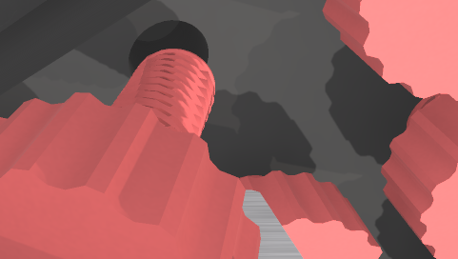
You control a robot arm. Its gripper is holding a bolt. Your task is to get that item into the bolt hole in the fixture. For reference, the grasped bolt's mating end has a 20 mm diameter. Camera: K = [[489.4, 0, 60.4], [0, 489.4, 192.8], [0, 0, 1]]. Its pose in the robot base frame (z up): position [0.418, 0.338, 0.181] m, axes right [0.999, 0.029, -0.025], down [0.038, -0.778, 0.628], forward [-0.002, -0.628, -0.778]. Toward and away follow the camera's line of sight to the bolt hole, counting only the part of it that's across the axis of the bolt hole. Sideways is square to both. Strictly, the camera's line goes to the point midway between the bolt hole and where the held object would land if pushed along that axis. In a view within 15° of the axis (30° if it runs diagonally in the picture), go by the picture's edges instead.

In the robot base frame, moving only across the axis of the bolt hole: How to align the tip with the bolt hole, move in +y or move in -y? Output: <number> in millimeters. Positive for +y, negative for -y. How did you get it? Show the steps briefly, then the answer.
Move right ≈ 0.7 mm, along [0.90, 0.45, 0.00]
Move away from the camera ≈ -1.3 mm, along [0.45, -0.90, 0.00]
y: 0.7 × 0.45 + -1.3 × -0.9 = 1.5 mm
Final answer: +1.5
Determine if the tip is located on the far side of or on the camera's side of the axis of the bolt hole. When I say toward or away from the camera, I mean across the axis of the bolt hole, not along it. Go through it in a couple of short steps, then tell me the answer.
Tip at [174, 86], bolt hole at [168, 59]
Gap along the axis ≈ 12.1 mm
Pushed straight in, it lands at [167, 65]
Its miss has a component of 4.7 px away from the camera
Scale that way ≈ 3.53 px/mm
Offset = 4.7 / 3.53 = 1.3 mm
Final answer: Far side
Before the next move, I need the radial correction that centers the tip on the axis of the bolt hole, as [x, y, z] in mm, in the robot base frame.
[0.0, 1.5, 0.0]
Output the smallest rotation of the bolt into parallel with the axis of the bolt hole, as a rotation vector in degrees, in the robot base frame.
[-1, 21, 0]
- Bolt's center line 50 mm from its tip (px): [108, 213]
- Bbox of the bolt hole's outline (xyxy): [128, 20, 208, 95]
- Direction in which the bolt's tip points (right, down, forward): [0.39, -0.58, 0.72]
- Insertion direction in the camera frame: [0.03, -0.63, 0.78]
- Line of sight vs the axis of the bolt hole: 26 degrees
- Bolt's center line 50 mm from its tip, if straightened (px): [222, 228]
